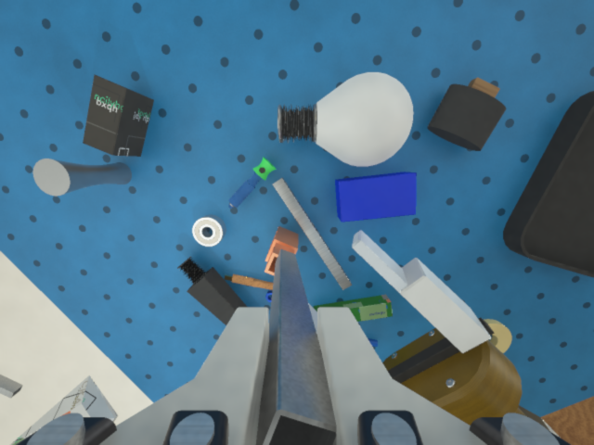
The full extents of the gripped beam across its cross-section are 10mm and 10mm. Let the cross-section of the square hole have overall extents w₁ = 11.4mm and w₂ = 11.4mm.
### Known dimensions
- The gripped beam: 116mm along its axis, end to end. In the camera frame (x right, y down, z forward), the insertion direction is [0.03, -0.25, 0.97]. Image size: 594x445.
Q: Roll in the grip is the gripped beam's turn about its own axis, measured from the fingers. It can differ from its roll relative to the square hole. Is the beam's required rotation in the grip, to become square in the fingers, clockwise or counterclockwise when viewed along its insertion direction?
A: Counterclockwise

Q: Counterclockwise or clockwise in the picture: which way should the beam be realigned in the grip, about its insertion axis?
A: counterclockwise

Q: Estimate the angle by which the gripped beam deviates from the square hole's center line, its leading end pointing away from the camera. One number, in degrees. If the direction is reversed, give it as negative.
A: 11

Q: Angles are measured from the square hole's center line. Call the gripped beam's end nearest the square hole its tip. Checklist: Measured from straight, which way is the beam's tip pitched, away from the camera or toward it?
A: The tip is pitched 11° away from the camera.

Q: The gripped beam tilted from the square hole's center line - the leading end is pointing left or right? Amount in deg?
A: left, 3°

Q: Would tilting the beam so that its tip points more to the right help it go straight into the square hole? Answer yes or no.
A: yes

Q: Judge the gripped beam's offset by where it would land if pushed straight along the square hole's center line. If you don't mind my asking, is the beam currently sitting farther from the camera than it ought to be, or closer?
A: closer

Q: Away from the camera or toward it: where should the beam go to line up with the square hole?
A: Away from it

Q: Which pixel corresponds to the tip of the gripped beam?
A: (285, 258)

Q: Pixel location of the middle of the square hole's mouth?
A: (278, 266)

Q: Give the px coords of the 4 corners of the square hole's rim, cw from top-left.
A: (274, 256), (289, 262), (283, 276), (268, 270)

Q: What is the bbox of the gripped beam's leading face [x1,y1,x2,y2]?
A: [275, 248, 295, 268]

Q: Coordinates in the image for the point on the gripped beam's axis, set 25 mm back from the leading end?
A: (286, 269)

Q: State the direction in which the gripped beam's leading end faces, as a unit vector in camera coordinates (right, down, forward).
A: [-0.05, -0.08, 1.00]

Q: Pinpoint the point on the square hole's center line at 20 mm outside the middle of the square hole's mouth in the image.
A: (276, 280)

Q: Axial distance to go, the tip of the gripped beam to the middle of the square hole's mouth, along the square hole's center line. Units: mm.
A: 9.8 mm

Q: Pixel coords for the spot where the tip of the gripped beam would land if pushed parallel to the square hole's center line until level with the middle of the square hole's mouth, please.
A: (286, 253)

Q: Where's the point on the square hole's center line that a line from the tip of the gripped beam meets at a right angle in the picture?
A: (277, 273)

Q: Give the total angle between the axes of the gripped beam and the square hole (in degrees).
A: 11°
